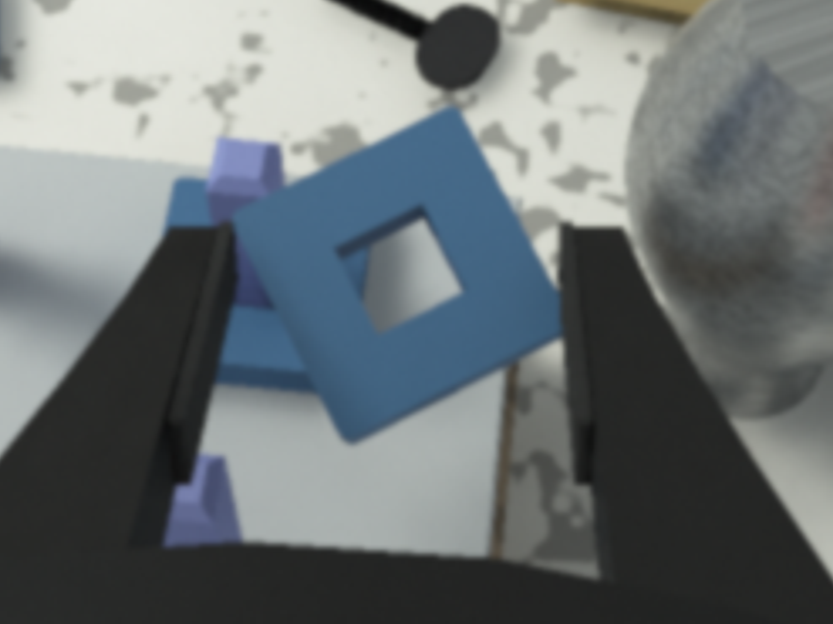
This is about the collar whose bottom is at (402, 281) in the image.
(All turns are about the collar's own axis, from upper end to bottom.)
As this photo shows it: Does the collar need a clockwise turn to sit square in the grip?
Yes
